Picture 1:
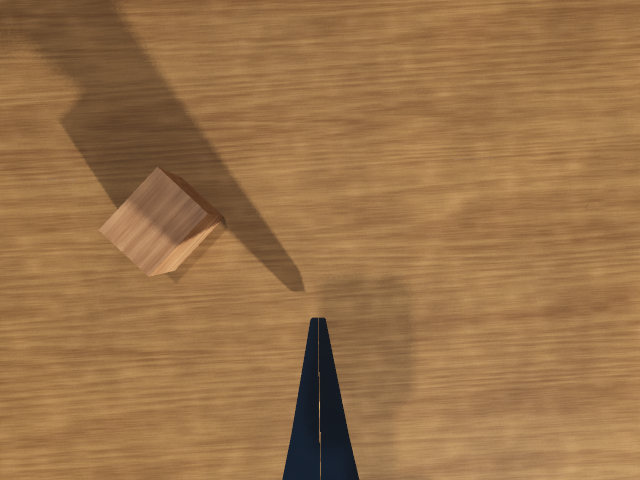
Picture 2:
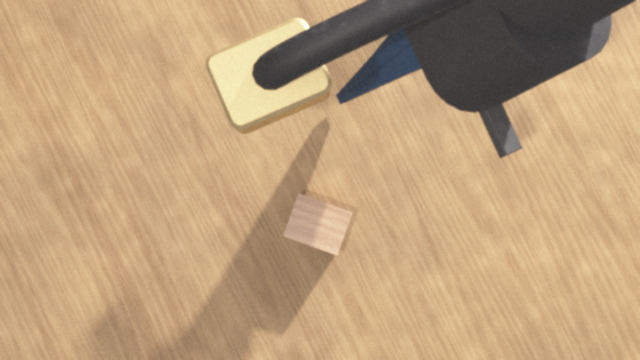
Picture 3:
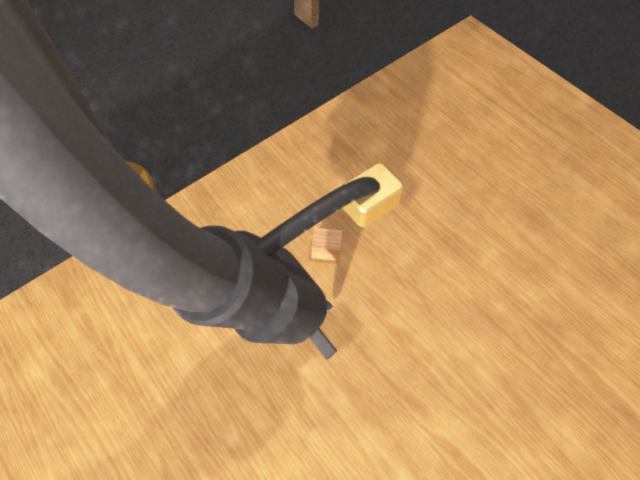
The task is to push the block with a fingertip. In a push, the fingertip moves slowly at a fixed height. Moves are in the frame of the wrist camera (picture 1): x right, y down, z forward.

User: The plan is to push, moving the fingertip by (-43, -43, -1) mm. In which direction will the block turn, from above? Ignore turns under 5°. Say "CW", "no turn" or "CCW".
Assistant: CCW

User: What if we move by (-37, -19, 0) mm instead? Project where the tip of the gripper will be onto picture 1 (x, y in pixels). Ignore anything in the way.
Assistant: (223, 273)
